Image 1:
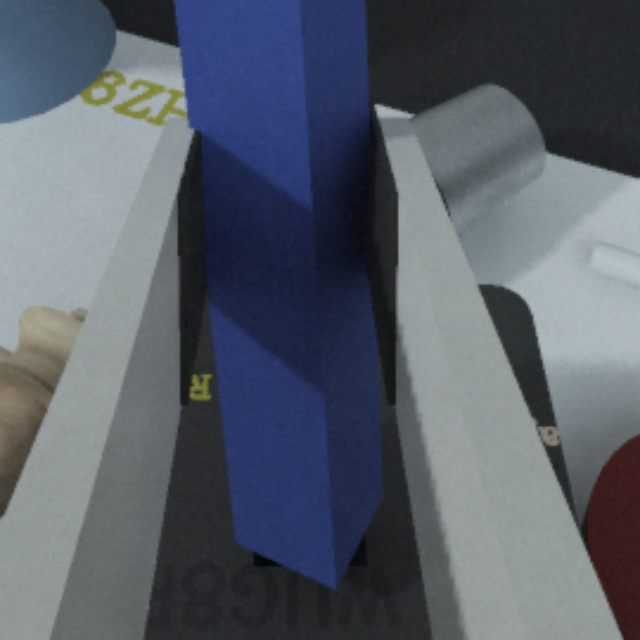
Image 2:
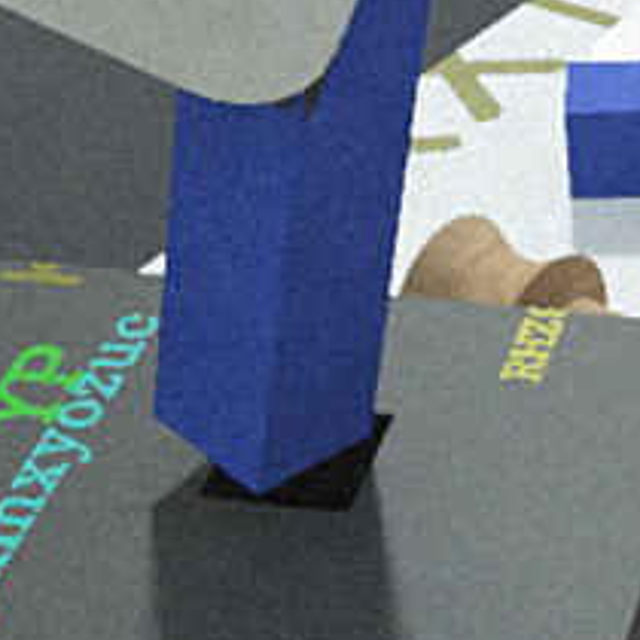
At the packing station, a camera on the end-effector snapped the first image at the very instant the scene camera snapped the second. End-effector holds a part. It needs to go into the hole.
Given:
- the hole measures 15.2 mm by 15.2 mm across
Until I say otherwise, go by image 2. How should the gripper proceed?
Tilt the part's back end 12° left, pivoting on its tip. Roll it 28° counterclockwise, as seen from its back end. Move the part 2.9 mm right and 1.2 mm to the near side. Then push it straight in.

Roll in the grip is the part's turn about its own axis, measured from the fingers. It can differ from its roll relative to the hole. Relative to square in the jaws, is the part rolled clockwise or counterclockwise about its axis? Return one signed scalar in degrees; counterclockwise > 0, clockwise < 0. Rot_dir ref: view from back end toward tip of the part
-28
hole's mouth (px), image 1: (309, 508)
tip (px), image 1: (310, 519)
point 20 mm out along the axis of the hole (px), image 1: (310, 428)
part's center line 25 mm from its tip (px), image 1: (300, 379)
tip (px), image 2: (262, 424)
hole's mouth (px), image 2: (297, 454)
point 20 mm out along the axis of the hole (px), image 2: (271, 285)
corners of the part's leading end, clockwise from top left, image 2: (152, 415), (267, 360), (371, 433), (257, 494)
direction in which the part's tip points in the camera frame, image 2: [-0.15, 0.83, 0.54]
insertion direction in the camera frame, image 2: [0.07, 0.83, 0.56]
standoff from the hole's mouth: 3.4 mm
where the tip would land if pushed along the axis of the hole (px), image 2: (267, 452)
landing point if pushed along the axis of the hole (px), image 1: (310, 531)

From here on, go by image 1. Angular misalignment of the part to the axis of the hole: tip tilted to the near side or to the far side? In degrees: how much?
12° to the near side

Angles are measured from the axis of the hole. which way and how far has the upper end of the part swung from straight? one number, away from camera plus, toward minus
+12°
